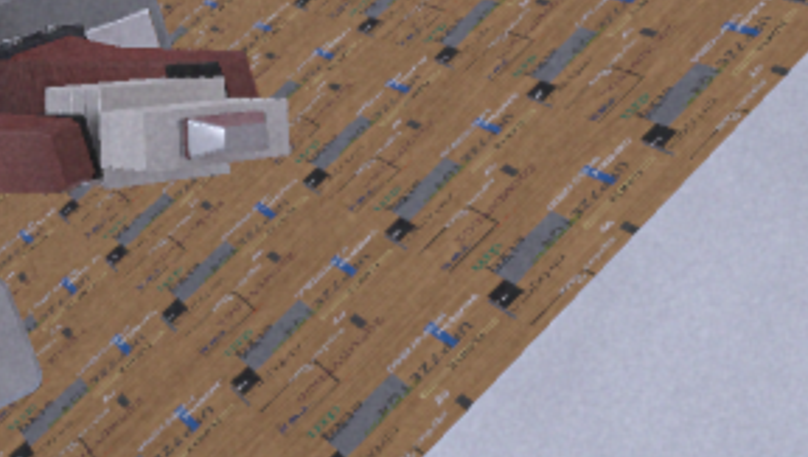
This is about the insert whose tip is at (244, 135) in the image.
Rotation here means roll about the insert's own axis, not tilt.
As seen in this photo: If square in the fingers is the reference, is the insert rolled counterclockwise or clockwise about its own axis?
Clockwise
